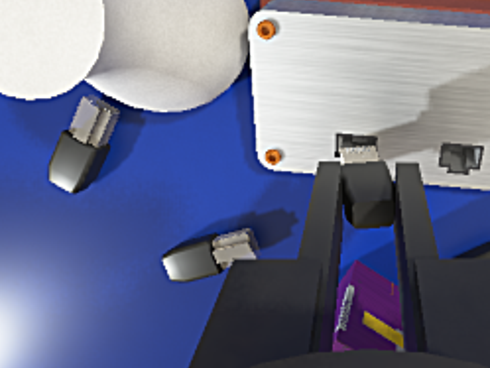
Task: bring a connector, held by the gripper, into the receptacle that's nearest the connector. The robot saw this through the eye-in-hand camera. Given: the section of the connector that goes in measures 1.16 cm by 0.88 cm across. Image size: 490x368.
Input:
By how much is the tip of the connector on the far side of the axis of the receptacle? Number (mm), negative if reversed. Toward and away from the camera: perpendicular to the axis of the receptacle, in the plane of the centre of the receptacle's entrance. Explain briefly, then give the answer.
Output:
Tip at (357, 155), receptacle at (355, 146)
Gap along the axis ≈ 3.0 mm
Pushed straight in, it lands at (358, 151)
Its miss has a component of 4.0 px away from the camera
Scale that way ≈ 2.63 px/mm
Offset = 4.0 / 2.63 = 1.5 mm
Answer: +1.5
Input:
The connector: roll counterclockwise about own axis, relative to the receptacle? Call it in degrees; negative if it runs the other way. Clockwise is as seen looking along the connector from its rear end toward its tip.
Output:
+4
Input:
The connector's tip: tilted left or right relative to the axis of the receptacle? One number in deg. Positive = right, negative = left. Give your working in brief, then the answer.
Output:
Tip at (357, 155)
30 mm back along its center line: (370, 203)
If it were straight, that would be at (345, 204)
The difference has a component of 23.7 px right
At about 3.5 px/mm, that's 23.7 / 3.5 = 6.8 mm
Its rear end leans asin(6.8 / 30) = 13° that way, so its tip points left
Answer: -13
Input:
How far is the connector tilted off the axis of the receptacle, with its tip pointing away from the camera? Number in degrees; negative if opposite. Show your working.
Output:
Tip at (357, 155)
30 mm back along its center line: (370, 203)
If it were straight, that would be at (345, 204)
The difference has a component of 4.9 px towards the camera
At about 2.92 px/mm, that's 4.9 / 2.92 = 1.7 mm
Its rear end leans asin(1.7 / 30) = 3° that way, so its tip points away from the camera
Answer: +3
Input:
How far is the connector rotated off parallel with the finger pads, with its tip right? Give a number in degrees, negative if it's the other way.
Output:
-8
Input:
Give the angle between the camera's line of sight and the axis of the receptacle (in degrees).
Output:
27°
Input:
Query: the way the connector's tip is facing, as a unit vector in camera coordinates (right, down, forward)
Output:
[-0.15, -0.53, 0.83]
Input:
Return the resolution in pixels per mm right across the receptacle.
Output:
3.0
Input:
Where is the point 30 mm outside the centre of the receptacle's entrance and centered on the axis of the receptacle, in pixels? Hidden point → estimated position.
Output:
(344, 193)
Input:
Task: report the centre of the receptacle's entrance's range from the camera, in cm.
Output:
17.5 cm
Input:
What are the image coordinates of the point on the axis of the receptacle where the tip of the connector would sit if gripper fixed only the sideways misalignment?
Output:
(354, 150)
